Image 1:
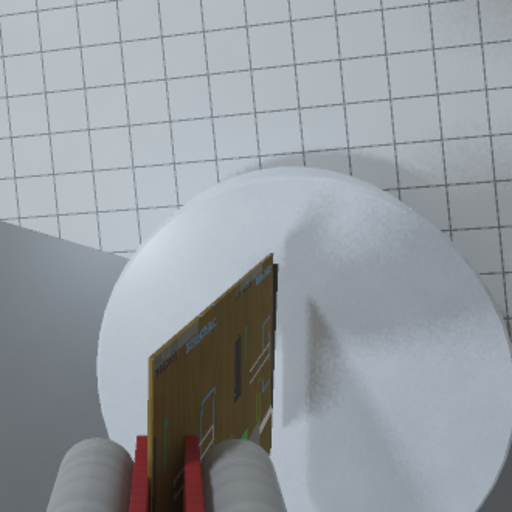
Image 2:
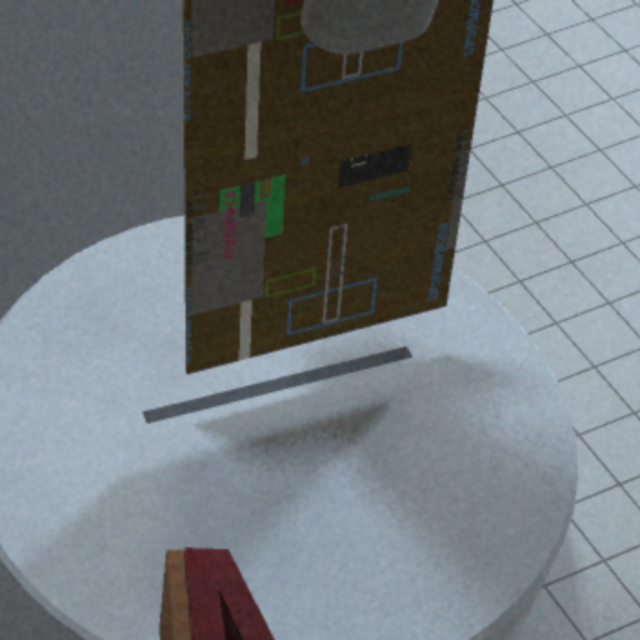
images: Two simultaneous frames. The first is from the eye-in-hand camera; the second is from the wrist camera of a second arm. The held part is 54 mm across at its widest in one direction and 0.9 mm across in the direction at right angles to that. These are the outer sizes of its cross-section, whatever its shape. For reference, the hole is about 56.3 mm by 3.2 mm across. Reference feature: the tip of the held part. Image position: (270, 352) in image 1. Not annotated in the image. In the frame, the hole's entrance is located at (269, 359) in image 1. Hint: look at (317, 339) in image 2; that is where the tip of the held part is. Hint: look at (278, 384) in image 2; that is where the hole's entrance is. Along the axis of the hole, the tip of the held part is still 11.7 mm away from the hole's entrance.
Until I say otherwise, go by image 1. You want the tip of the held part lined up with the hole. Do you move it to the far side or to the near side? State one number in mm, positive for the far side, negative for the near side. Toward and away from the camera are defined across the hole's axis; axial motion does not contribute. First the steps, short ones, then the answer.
Image 1: tip at (270, 352), hole at (269, 359)
Image 2: tip at (317, 339), hole at (278, 384)
Let g be the gap along the axis, d the offset away from image 1's camera, and s the offset to the right in image 1
s ≈ 0.3 mm
In image 1 it looks -2.0 mm out along the axis: 0.34 g + 0.94 d = -2.0
In image 2 it looks 9.6 mm out along the axis: 0.64 g - 0.35 d - 0.68 s = 9.6
Solving: g = 11.8 mm, d = -6.4 mm
Final answer: 6.4
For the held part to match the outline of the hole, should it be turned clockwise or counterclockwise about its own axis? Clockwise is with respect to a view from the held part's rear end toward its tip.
clockwise
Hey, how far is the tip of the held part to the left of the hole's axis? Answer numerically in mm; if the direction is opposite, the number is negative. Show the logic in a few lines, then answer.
Tip at (270, 352), hole at (269, 359)
Gap along the axis ≈ 11.7 mm
Pushed straight in, it lands at (271, 337)
Its miss has a component of 1.0 px right
Scale that way ≈ 3.51 px/mm
Offset = 1.0 / 3.51 = 0.3 mm
Final answer: -0.3
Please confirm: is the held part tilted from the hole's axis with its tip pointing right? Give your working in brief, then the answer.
Tip at (270, 352)
50 mm back along its center line: (217, 432)
If it were straight, that would be at (264, 441)
The difference has a component of 47.6 px left
At about 5.11 px/mm, that's 47.6 / 5.11 = 9.3 mm
Its rear end leans asin(9.3 / 50) = 11° that way, so its tip points right
Final answer: yes
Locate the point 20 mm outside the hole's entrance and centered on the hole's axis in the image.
(267, 387)
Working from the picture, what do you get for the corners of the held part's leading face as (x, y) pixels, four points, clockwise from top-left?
(270, 258), (273, 258), (271, 445), (267, 445)
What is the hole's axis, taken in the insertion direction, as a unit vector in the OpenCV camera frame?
[0.17, -0.03, 0.98]
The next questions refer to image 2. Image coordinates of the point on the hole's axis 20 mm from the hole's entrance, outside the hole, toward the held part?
(290, 316)
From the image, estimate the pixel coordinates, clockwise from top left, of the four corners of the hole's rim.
(141, 411), (406, 346), (413, 357), (146, 423)
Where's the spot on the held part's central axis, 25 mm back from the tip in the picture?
(326, 230)
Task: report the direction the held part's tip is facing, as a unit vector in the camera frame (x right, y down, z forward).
[0.08, 0.70, 0.71]
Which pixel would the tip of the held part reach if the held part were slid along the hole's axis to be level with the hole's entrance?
(310, 378)
